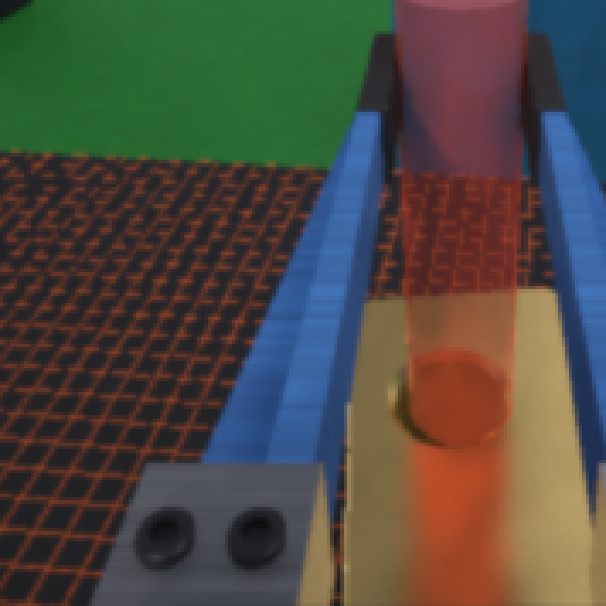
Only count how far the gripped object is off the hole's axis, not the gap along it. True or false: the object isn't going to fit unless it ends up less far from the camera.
False
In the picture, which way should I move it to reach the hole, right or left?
left
